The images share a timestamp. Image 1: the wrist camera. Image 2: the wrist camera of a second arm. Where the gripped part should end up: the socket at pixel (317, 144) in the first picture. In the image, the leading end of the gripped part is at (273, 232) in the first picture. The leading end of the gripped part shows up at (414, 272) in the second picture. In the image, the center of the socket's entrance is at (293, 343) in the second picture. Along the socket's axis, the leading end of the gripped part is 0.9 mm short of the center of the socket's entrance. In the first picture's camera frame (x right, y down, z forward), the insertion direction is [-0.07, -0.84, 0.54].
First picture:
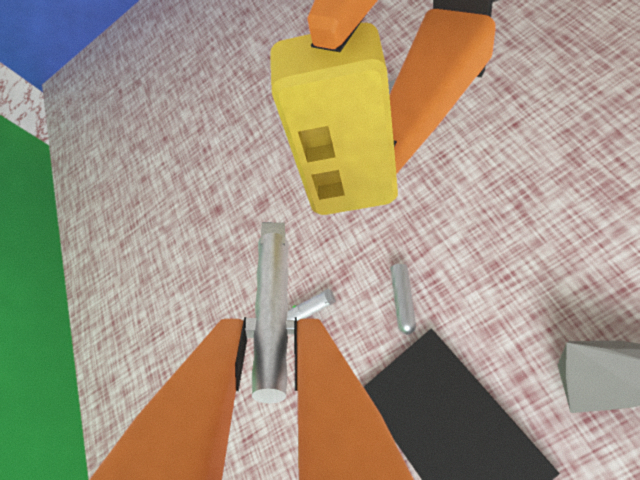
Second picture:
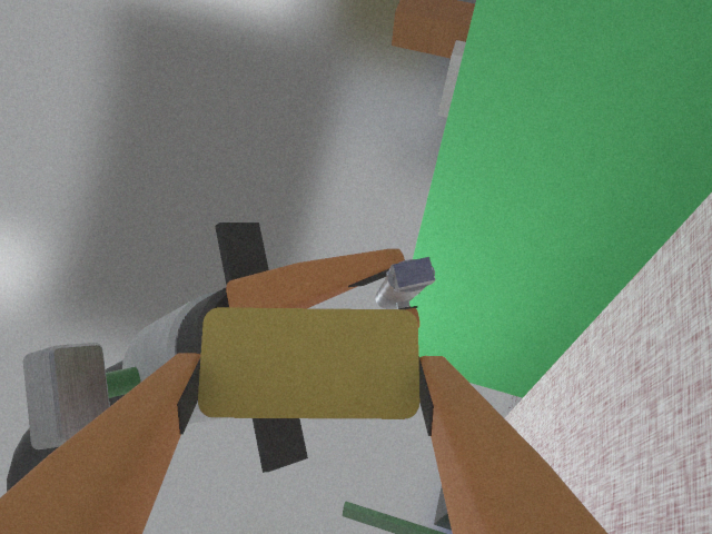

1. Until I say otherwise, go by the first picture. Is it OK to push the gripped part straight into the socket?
No. Tilt the gripped part's rear end 3° right, pivoting on its tip. Roll it 13° counterclockwise, as seen from its rear end. Shift the gripped part 1.5 cm right and 3.9 cm toward the camera. Then guide it straight in.
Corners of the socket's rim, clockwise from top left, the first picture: (297, 131), (328, 125), (335, 157), (307, 162)
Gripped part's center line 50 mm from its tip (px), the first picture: (269, 377)
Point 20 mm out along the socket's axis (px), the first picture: (323, 203)
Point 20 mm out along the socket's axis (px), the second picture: (297, 349)
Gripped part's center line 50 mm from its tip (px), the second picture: (394, 295)
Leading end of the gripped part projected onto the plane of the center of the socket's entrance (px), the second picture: (414, 271)
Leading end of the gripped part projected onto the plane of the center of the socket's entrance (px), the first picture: (273, 229)
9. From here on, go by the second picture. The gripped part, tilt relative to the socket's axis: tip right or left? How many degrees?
Right, 1°
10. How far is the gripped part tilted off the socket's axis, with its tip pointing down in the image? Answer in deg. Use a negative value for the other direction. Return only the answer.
3
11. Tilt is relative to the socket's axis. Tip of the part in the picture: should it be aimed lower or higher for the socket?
higher
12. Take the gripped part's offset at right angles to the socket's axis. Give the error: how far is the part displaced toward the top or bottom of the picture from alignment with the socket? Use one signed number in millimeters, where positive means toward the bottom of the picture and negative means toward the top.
-22 mm
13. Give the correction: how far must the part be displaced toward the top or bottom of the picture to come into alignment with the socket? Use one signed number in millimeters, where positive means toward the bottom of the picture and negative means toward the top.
+22 mm
